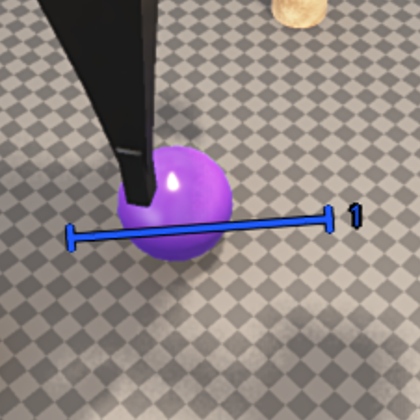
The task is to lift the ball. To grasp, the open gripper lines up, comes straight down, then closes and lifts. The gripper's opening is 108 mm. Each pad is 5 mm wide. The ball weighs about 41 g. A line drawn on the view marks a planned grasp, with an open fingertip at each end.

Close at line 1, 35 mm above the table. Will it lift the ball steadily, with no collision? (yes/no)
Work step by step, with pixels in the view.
Open fingertips: (70, 238) and (329, 219)
Way in: clear.
The fingers overlap it by 7 mm from their tips.
They meet a corner or a slope.
That's too steep for friction to hold.
Answer: no
